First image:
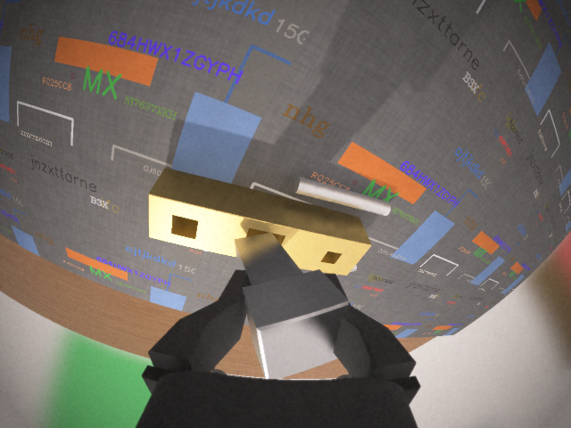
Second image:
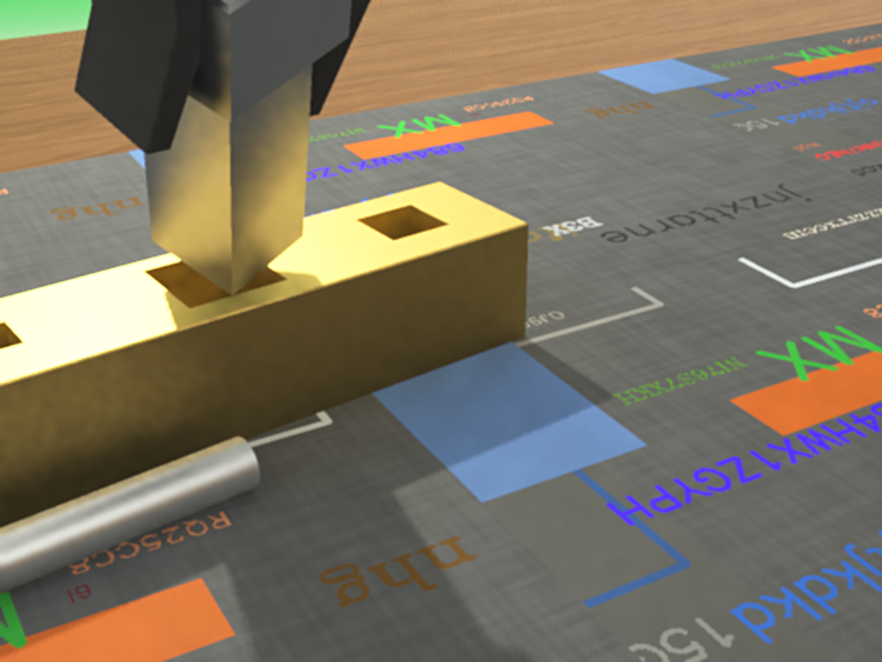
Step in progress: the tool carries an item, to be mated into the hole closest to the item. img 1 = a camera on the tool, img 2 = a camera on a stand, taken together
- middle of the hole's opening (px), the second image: (214, 275)
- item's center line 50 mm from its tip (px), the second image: (225, 86)
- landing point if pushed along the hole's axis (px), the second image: (231, 267)
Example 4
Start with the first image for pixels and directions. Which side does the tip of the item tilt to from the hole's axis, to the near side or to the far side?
far side
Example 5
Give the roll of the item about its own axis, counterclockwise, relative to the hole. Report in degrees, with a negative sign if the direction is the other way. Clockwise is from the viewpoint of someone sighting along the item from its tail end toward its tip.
19
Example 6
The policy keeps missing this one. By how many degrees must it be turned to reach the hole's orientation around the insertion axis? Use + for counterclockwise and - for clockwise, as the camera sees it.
-19°
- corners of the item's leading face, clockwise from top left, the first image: (235, 239), (269, 233), (272, 263), (240, 269)
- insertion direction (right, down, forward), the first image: [-0.07, -0.63, 0.77]
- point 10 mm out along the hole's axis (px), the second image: (210, 238)
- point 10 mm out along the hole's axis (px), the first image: (262, 255)
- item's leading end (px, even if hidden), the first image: (254, 252)
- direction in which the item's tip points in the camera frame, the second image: [-0.13, 0.61, 0.78]
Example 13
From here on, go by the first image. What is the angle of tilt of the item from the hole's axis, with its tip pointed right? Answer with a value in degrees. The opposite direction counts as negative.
-14
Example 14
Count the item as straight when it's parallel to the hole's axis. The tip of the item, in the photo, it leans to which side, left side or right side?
left
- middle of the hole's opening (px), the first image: (262, 244)
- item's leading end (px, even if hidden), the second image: (228, 241)
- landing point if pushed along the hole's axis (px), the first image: (254, 244)
